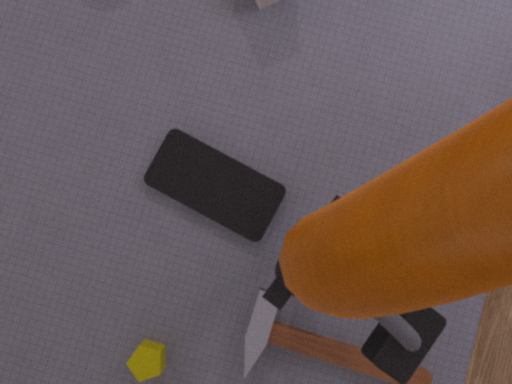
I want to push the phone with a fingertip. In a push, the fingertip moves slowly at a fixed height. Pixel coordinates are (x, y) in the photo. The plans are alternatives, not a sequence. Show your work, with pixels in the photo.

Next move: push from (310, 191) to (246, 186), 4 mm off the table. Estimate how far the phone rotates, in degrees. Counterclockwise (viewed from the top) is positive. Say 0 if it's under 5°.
Center of mass: (215, 185)
Looking along the push, its line passes 1 mm right of the center of mass.
That leaves almost no lever to turn it.
Answer: 0

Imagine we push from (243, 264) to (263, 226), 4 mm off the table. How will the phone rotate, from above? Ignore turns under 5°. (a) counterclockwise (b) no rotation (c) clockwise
Center of mass: (215, 185)
Looking along the push, its line passes 67 mm right of the center of mass.
Pushing on the right turns it counterclockwise.
Answer: a

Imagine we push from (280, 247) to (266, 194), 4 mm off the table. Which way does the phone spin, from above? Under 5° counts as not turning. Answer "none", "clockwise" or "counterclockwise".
Center of mass: (215, 185)
Looking along the push, its line passes 51 mm right of the center of mass.
Pushing on the right turns it counterclockwise.
Answer: counterclockwise

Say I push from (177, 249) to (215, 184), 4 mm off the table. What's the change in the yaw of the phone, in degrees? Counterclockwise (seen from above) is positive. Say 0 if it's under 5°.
Center of mass: (215, 185)
The line of the push goes through the center of mass.
That leaves almost no lever to turn it.
Answer: 0

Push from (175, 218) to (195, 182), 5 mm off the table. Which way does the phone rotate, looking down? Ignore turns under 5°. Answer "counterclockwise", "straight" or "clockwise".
Center of mass: (215, 185)
Looking along the push, its line passes 20 mm left of the center of mass.
Pushing on the left turns it clockwise.
Answer: clockwise
